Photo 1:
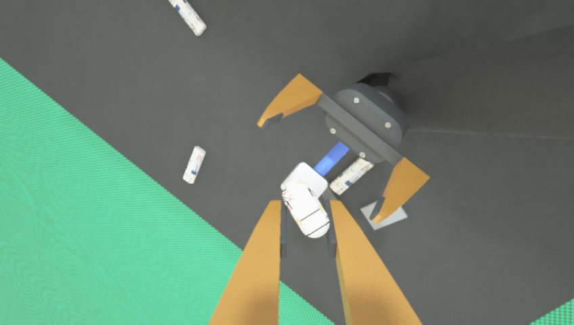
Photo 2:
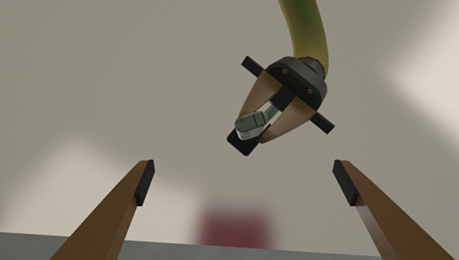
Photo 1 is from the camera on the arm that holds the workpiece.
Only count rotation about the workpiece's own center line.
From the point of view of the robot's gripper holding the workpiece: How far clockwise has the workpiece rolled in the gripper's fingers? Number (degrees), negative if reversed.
-32
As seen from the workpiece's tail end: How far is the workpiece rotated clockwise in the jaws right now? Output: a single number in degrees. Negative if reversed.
-32
